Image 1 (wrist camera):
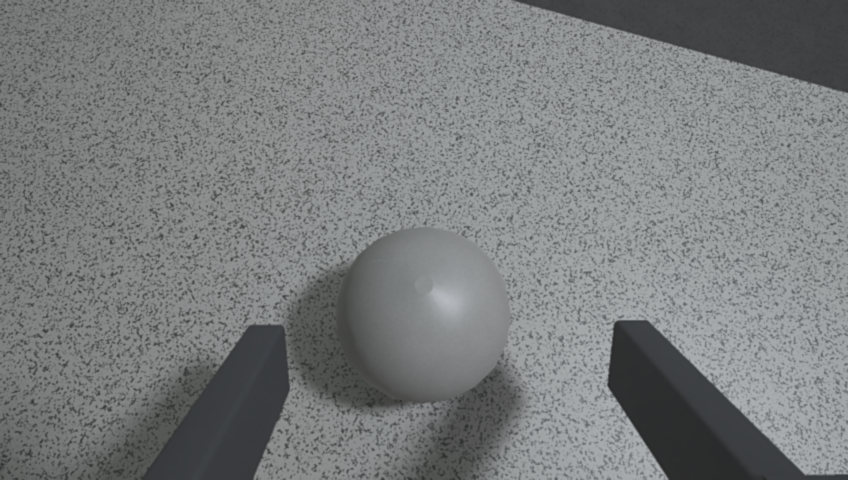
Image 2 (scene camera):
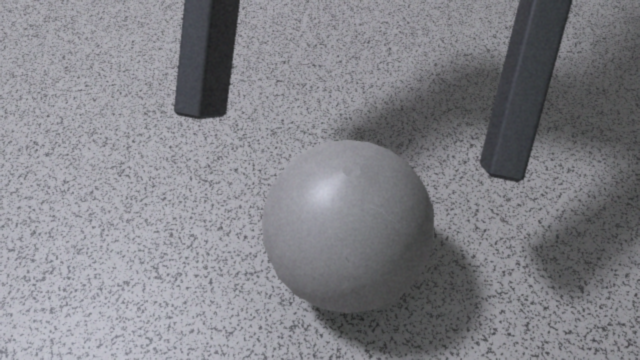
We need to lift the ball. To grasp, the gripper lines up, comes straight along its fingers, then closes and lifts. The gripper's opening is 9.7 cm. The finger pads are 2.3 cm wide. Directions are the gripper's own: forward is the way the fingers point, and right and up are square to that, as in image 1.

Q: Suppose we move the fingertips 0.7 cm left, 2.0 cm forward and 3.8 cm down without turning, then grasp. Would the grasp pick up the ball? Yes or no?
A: No

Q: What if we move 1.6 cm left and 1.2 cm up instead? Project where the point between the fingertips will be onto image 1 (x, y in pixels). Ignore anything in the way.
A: (397, 319)
